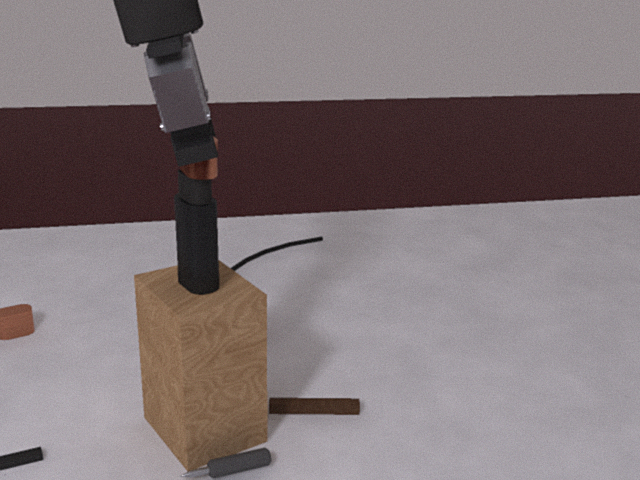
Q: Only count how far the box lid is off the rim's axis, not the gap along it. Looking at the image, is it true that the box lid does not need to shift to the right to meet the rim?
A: Yes
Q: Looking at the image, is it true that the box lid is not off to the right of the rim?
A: No
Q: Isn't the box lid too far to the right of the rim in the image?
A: Yes
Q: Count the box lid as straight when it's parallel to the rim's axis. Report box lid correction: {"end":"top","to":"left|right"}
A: {"end":"top","to":"left"}
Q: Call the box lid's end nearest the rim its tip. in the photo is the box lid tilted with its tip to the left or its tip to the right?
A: left
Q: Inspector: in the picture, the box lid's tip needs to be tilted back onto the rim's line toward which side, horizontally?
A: Right
